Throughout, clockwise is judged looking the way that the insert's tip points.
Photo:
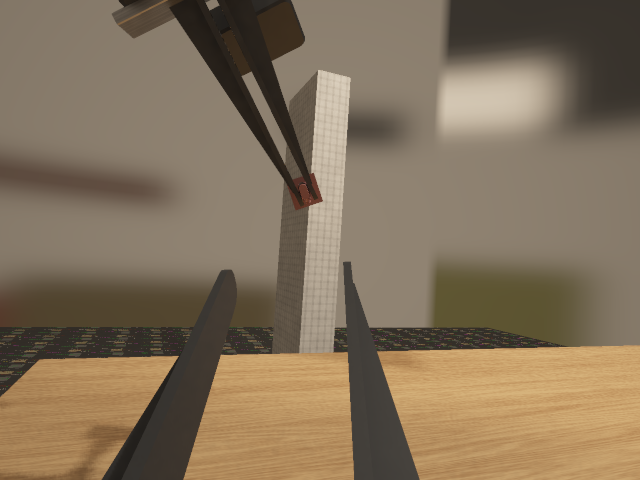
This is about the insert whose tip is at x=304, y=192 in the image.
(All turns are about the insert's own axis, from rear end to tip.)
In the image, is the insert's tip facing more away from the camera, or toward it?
Toward
